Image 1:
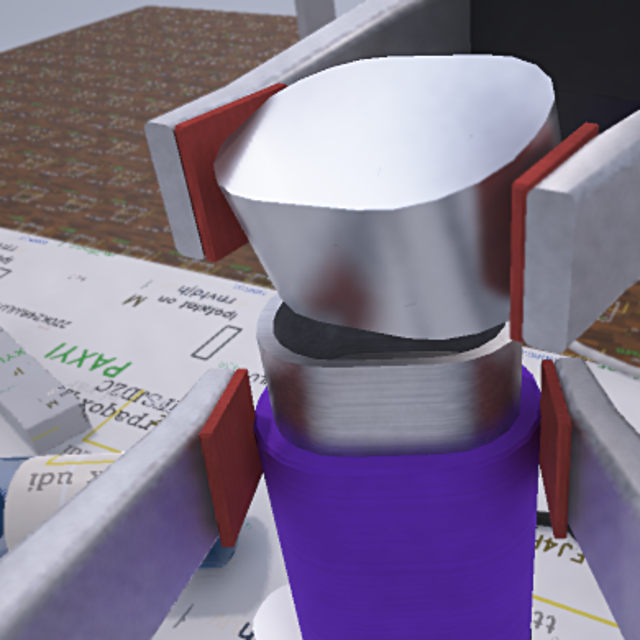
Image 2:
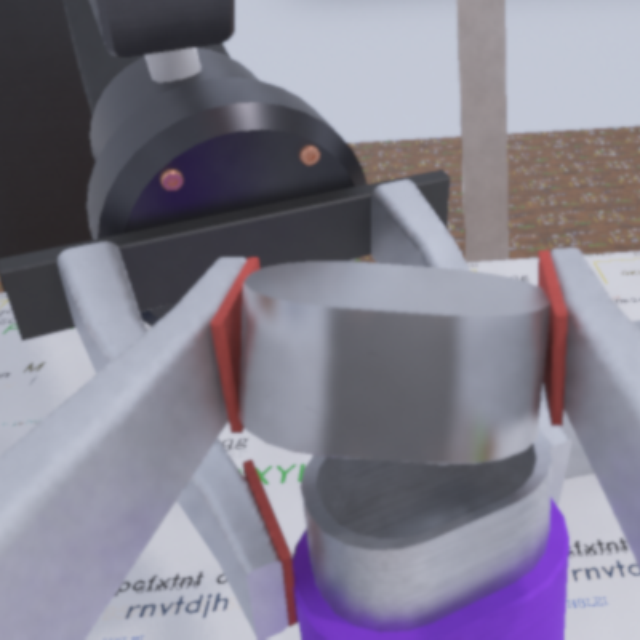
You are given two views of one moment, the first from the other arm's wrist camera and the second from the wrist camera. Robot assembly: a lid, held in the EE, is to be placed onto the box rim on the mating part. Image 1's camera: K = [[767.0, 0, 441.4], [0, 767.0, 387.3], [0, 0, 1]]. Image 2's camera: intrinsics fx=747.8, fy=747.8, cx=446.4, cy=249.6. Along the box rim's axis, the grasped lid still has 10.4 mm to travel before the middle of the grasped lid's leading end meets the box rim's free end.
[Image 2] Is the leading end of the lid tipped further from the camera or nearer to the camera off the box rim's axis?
nearer
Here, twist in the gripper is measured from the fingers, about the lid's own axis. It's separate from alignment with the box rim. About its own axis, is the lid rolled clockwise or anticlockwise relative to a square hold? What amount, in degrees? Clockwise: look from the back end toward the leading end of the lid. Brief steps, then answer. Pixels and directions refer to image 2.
Across its leading end, its midline runs from (245, 404) to (537, 424)
Square in the fingers, that would run from (246, 404) to (537, 425)
So it's rolled about 1° anticlockwise
Final answer: 1 degree anticlockwise
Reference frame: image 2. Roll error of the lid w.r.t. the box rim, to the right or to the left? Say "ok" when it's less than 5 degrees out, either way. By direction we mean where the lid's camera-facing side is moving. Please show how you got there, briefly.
Across its leading end, its midline runs from (245, 404) to (537, 424)
Matched to the box rim, that would run from (245, 434) to (512, 398)
So it's rolled about 29° to the left
Final answer: left
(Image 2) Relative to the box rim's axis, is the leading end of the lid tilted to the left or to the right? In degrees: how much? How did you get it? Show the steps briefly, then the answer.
Leading end at (391, 414)
10 mm back along its center line: (395, 348)
If it were straight, that would be at (387, 356)
The difference has a component of 8.5 px to the right
At about 7.03 px/mm, that's 8.5 / 7.03 = 1.2 mm
Its back end leans asin(1.2 / 10) = 7° that way, so its leading end points to the left
Final answer: 7 degrees left
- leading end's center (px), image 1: (419, 250)
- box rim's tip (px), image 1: (390, 312)
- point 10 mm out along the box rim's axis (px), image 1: (384, 250)
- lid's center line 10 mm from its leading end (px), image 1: (398, 189)
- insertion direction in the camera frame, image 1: [0.04, 0.81, 0.59]
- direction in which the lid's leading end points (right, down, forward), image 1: [0.25, 0.65, 0.71]
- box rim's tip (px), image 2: (428, 463)
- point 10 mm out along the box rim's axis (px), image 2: (425, 410)
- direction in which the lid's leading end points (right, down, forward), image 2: [-0.07, 0.99, 0.16]
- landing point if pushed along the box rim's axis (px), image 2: (395, 470)
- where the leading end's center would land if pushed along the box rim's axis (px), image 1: (423, 315)
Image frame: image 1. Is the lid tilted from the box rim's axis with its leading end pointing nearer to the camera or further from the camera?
further
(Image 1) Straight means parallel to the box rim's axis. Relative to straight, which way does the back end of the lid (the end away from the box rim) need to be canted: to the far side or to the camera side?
Far side
